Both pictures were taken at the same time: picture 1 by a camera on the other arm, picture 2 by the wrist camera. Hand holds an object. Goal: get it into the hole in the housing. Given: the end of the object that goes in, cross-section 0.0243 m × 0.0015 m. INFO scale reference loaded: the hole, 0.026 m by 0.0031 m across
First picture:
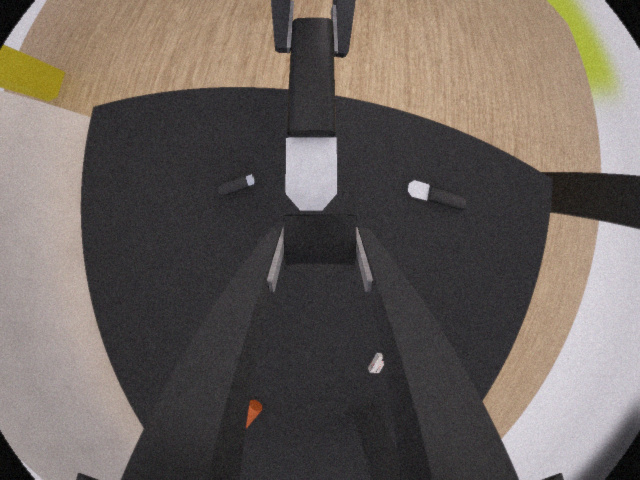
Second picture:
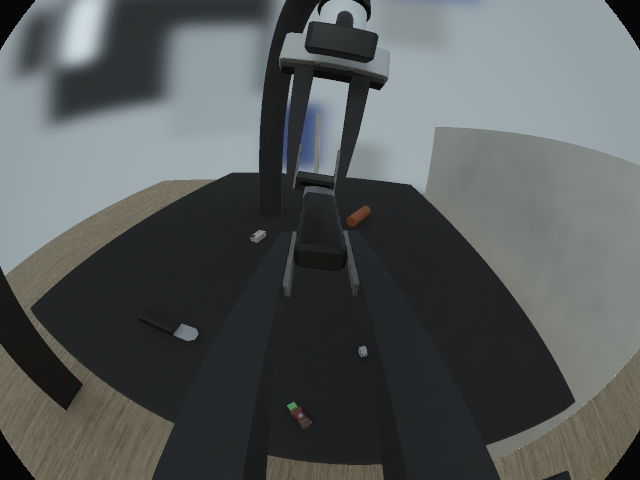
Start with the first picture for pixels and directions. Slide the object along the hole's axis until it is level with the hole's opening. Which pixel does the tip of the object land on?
(311, 215)
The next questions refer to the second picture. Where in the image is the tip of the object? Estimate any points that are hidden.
(319, 187)
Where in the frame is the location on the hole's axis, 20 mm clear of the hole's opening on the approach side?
(314, 192)
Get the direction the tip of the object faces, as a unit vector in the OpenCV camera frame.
[-0.01, -0.48, 0.88]
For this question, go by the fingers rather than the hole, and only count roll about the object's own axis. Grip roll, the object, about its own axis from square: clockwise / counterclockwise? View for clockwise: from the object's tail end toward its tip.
clockwise
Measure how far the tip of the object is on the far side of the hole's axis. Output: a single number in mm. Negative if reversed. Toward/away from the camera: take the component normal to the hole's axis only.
0.3
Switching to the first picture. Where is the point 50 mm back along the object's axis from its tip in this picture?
(311, 111)
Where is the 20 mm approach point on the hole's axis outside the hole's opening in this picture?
(320, 173)
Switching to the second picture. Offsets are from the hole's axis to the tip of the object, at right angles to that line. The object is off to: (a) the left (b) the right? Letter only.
b
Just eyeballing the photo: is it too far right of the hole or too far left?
It's too far right.
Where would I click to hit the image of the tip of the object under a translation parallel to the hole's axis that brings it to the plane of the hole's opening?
(319, 186)
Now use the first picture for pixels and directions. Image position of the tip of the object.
(311, 210)
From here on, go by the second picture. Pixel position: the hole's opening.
(314, 185)
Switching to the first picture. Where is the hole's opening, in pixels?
(320, 215)
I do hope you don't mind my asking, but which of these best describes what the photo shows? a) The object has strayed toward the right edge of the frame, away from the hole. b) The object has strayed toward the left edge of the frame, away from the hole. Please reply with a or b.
b
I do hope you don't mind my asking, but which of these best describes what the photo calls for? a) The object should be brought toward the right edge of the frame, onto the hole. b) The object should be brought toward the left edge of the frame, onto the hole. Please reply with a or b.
a
